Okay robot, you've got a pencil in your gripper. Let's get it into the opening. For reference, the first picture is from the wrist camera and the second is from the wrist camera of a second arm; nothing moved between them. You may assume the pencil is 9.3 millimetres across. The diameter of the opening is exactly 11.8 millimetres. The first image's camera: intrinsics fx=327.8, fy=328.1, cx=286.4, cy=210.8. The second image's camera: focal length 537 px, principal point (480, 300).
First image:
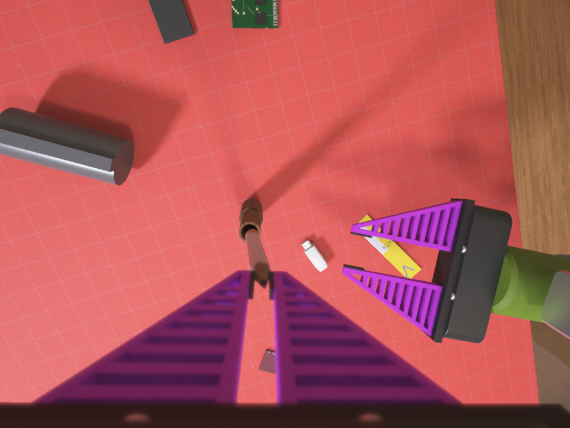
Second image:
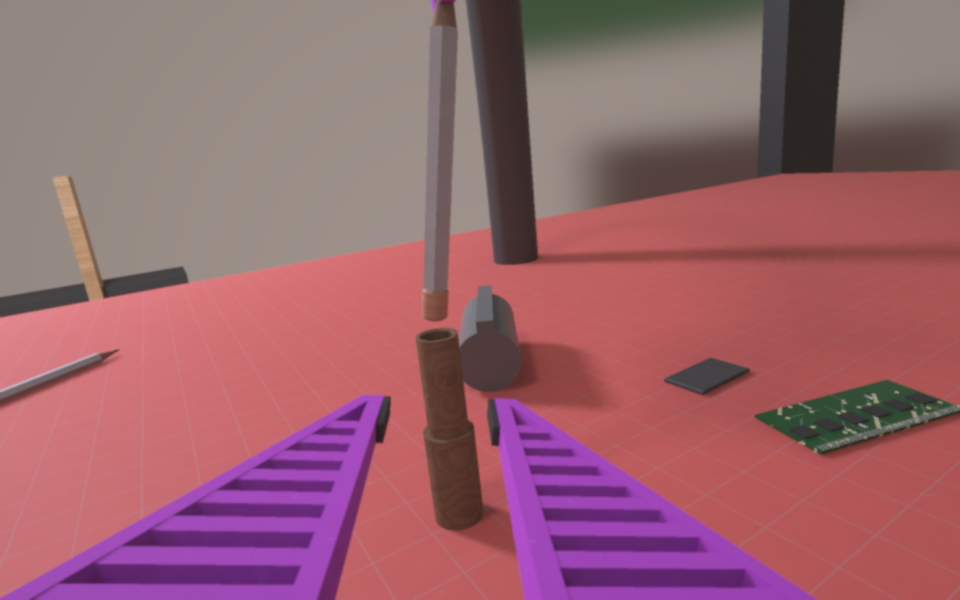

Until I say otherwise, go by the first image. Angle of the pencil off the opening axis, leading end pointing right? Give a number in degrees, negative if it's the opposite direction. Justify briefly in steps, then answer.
Leading end at (252, 235)
50 mm back along its center line: (255, 250)
If it were straight, that would be at (250, 263)
The difference has a component of 4.2 px right
At about 1.88 px/mm, that's 4.2 / 1.88 = 2.2 mm
Its tail end leans asin(2.2 / 50) = 3° that way, so its leading end points left
So: -3

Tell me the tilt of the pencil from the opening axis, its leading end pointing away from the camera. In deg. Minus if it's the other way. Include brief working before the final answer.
If it were straight, the pencil would be seen about 17° from end-on
It's seen about 9° from end-on
Its tail end leans 17 - 9 = 8° closer to the camera, so its leading end points farther from the camera
So: 8
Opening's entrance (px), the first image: (249, 232)
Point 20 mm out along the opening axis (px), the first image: (249, 241)
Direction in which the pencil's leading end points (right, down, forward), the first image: [-0.14, -0.08, 0.99]
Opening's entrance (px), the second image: (436, 334)
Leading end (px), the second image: (434, 318)
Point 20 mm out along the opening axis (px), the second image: (429, 281)
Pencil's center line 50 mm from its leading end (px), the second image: (439, 174)
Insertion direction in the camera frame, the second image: [0.10, 0.96, 0.26]
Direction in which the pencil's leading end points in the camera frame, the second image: [-0.06, 0.96, 0.28]
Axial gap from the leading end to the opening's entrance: 6.7 mm
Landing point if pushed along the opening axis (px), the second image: (436, 336)
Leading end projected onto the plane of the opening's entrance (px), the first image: (252, 232)
